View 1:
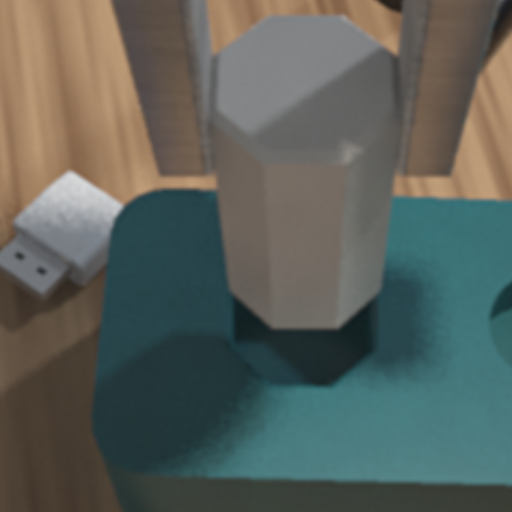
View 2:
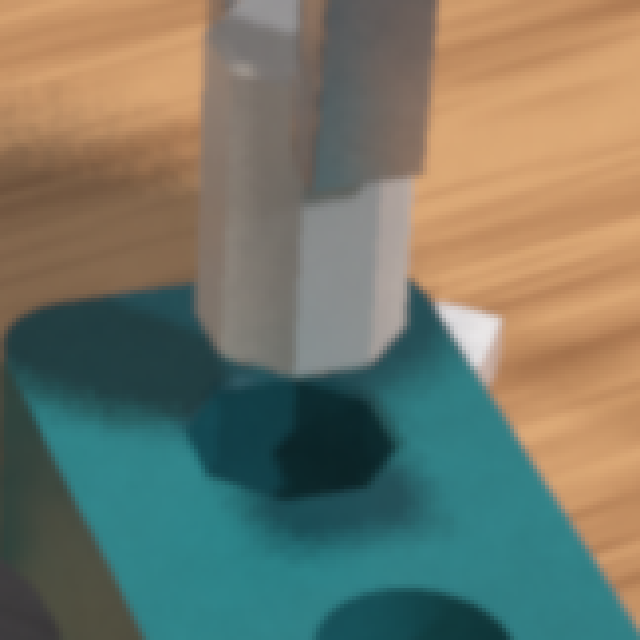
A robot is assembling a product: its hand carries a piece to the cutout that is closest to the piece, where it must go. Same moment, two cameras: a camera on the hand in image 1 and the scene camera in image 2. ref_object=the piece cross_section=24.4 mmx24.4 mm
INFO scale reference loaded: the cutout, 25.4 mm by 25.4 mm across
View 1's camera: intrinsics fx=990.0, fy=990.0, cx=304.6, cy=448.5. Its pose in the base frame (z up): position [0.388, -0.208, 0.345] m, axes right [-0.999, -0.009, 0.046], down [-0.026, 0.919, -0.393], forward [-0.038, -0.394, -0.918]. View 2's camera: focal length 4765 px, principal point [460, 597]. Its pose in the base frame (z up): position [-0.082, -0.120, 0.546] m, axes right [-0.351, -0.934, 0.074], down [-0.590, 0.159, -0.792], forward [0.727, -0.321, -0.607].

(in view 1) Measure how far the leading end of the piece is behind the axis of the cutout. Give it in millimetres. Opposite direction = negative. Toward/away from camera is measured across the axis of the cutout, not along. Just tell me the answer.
+0.4

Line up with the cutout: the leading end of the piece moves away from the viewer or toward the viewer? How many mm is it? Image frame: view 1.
0.4 mm toward

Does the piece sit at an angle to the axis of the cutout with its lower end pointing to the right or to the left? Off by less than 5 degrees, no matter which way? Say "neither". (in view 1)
neither

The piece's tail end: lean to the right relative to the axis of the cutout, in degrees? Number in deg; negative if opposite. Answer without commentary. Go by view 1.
-3

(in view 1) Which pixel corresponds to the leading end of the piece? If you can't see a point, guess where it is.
[305, 268]

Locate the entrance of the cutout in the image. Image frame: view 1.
[302, 320]

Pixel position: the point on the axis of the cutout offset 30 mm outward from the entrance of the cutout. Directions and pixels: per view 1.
[310, 219]

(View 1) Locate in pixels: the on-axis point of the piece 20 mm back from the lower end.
[305, 191]

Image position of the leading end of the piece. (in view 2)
[299, 327]

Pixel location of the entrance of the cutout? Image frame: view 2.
[290, 433]

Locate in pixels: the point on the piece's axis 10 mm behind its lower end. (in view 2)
[302, 259]

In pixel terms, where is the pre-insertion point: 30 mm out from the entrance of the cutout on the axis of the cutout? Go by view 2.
[303, 236]

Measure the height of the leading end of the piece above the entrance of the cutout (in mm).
16.1

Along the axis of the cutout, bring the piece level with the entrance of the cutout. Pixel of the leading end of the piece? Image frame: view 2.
[292, 431]

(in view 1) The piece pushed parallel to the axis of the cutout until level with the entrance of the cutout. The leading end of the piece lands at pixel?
[301, 318]
